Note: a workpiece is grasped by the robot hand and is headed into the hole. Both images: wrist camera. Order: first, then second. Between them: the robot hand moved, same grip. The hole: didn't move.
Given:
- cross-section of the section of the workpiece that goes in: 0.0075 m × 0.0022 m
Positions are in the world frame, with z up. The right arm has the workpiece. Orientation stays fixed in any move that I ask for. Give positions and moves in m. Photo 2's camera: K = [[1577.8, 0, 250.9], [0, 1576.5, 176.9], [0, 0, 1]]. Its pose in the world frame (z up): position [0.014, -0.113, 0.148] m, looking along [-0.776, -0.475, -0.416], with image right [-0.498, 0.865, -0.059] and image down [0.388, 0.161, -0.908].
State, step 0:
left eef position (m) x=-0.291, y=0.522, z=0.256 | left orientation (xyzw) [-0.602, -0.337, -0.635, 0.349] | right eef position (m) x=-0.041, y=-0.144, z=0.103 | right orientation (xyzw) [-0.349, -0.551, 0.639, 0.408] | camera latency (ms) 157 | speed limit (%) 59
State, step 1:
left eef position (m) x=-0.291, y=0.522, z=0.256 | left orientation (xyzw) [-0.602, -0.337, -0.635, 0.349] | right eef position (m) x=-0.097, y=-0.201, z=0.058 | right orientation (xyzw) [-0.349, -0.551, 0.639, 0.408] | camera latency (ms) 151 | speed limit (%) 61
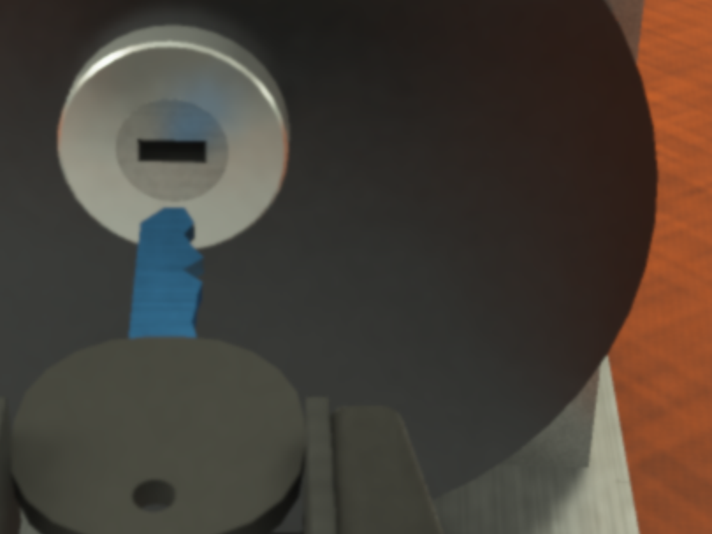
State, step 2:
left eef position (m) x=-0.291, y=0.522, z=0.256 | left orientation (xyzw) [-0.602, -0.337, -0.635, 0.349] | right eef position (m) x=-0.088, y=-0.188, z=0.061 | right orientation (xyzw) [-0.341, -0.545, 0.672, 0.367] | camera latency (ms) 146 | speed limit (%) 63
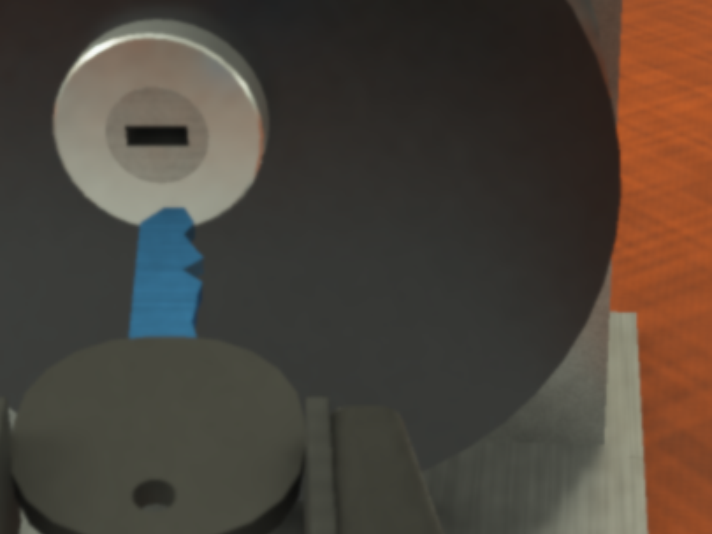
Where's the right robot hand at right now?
x=-0.088, y=-0.188, z=0.061
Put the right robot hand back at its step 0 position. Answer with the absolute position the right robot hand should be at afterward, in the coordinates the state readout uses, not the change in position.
x=-0.041, y=-0.144, z=0.103
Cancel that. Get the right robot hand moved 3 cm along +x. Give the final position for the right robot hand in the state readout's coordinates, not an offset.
x=-0.058, y=-0.188, z=0.061
